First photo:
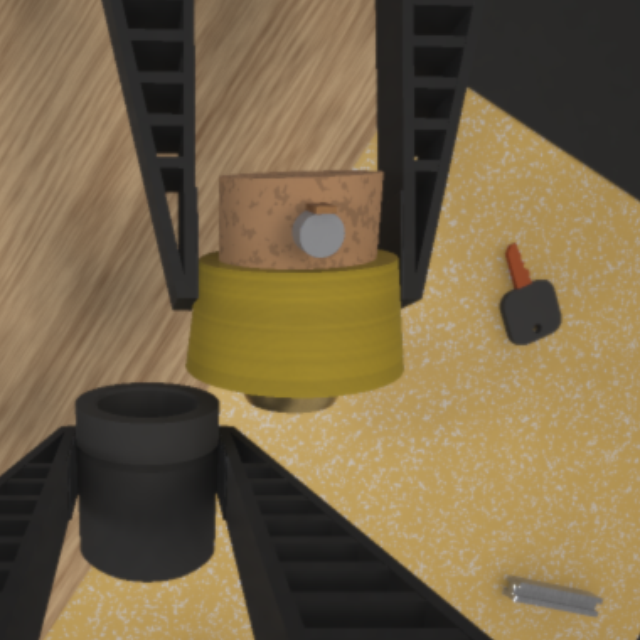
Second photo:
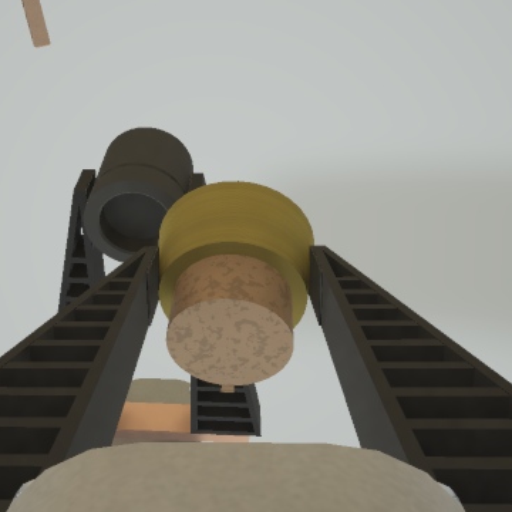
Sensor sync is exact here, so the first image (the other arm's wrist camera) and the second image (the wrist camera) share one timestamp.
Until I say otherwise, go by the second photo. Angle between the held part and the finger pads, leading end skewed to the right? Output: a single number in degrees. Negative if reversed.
3
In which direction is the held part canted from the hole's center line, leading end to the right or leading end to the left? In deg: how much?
right, 2°
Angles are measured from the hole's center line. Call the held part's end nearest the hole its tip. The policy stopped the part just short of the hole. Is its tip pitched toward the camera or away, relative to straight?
Its tip is pitched toward the camera.
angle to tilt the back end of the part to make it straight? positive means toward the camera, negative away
+3°
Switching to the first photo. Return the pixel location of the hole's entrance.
(147, 401)
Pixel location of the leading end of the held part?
(290, 398)
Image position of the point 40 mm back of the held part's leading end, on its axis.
(297, 221)
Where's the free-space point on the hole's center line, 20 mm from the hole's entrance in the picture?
(147, 316)
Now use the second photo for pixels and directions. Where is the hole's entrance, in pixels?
(134, 224)
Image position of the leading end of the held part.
(236, 229)
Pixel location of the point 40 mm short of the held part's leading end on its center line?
(231, 318)
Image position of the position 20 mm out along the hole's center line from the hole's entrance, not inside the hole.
(125, 262)
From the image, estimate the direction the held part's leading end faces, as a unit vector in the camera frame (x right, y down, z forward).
[0.07, -0.62, 0.78]
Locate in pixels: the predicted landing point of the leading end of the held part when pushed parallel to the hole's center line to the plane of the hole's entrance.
(236, 228)
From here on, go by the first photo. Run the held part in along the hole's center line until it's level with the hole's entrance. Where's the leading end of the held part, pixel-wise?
(290, 401)
